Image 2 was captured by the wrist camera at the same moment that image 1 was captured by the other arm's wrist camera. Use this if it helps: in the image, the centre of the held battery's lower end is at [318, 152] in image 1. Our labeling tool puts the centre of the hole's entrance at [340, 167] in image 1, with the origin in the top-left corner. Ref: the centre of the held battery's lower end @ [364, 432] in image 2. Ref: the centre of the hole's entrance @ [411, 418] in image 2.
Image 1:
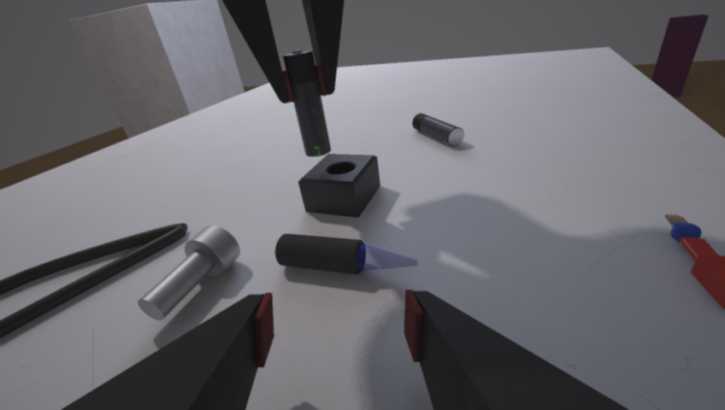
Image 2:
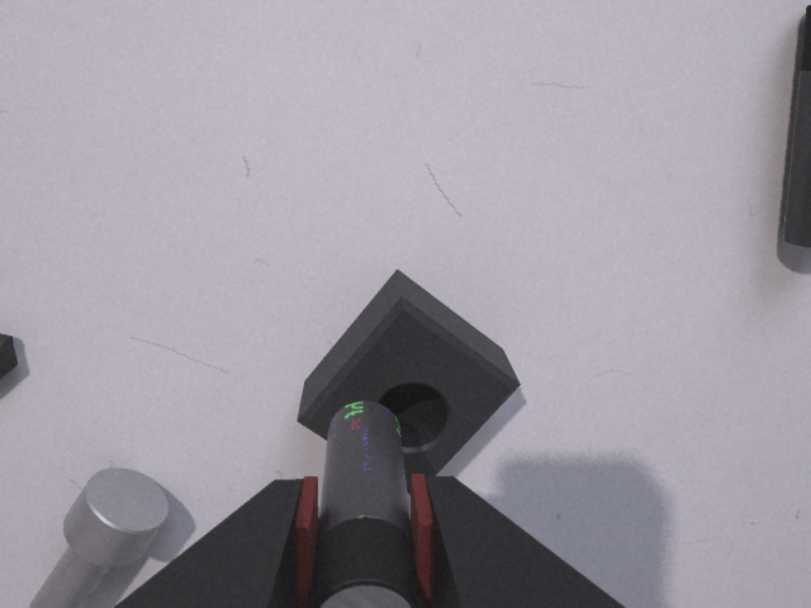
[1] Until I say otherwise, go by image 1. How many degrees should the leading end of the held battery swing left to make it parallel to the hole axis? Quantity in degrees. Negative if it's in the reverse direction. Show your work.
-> Leading end at [318, 152]
50 mm back along its center line: [297, 53]
If it were straight, that would be at [297, 53]
The difference has a component of 0.3 px left
At about 2.13 px/mm, that's 0.3 / 2.13 = 0.1 mm
Its rear end leans asin(0.1 / 50) = 0° that way
Answer: 0
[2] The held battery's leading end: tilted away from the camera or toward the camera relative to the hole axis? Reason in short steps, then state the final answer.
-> If it were straight, the held battery would be seen about 69° from end-on
It's seen about 72° from end-on
Its rear end leans 72 - 69 = 3° away from the camera, so its leading end points toward the camera
Answer: Toward
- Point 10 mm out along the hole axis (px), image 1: [338, 151]
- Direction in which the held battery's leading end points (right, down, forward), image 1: [0.14, 0.87, 0.47]
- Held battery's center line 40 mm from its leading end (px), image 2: [364, 572]
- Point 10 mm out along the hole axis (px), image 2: [415, 443]
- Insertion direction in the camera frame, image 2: [-0.06, -0.34, 0.94]
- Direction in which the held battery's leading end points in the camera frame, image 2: [-0.06, -0.30, 0.95]
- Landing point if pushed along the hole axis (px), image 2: [364, 406]
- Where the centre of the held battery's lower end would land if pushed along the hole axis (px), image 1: [322, 170]
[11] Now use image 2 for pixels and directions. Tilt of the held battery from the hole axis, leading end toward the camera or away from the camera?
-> Away
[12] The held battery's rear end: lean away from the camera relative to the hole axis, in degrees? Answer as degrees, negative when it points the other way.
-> -2
